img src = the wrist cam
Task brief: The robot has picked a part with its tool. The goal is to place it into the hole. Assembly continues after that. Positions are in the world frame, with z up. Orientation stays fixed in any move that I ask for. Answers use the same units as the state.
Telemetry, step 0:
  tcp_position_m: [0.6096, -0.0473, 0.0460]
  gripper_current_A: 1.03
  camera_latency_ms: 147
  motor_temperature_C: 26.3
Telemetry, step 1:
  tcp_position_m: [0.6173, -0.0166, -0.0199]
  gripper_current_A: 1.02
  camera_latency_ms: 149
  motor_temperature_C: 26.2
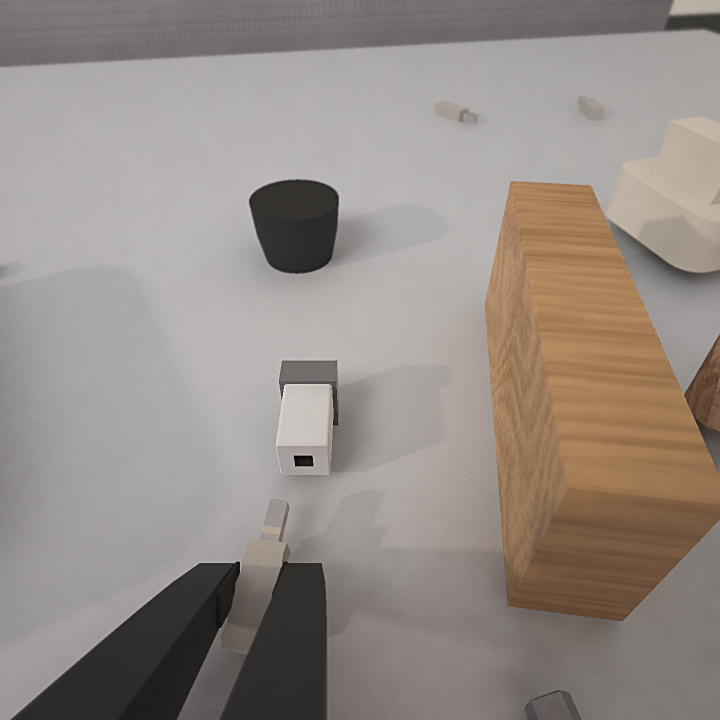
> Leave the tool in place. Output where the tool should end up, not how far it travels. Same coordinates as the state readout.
[0.6173, -0.0166, -0.0199]
